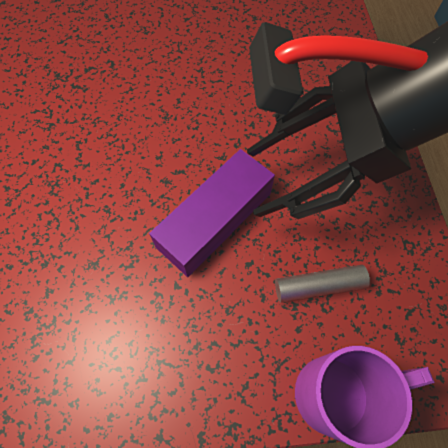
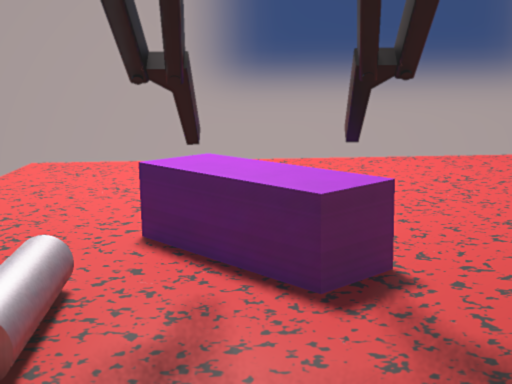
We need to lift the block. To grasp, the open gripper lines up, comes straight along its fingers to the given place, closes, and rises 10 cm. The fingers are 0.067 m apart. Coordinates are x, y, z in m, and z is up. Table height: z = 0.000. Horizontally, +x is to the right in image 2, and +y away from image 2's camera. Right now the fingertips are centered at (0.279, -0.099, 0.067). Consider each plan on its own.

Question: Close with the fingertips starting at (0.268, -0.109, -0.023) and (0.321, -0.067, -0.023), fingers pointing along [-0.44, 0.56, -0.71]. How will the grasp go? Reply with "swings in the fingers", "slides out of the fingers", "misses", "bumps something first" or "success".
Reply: bumps something first

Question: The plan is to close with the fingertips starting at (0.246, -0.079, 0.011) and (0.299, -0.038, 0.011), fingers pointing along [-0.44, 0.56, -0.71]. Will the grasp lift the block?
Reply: Yes.

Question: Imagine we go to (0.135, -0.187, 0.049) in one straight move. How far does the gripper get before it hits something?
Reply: About 0.161 m

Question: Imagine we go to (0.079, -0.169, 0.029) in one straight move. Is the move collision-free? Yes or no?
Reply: No

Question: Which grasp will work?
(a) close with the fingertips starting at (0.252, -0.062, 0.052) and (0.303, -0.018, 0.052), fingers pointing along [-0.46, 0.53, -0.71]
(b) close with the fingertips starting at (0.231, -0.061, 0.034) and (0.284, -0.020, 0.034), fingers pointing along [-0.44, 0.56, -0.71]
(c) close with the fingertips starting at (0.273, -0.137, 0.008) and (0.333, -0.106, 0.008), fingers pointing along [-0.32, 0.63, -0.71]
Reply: (b)

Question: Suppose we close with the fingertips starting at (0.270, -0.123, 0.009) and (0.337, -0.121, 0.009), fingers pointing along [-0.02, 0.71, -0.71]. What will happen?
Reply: It slips out as the fingers close.

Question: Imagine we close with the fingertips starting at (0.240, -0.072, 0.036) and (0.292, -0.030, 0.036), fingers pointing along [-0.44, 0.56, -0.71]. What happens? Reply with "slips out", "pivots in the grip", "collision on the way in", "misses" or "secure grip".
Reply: secure grip

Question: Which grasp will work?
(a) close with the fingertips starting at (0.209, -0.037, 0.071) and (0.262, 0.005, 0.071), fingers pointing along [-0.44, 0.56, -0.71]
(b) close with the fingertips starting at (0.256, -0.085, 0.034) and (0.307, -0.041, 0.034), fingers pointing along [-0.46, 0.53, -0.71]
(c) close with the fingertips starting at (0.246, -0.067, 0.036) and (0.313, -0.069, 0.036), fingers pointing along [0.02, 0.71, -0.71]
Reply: (b)

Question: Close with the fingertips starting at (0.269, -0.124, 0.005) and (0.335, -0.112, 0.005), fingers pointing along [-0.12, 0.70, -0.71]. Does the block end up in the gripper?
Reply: No

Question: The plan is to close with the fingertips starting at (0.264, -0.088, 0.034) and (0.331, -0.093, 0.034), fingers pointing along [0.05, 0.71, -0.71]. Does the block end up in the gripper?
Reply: No.
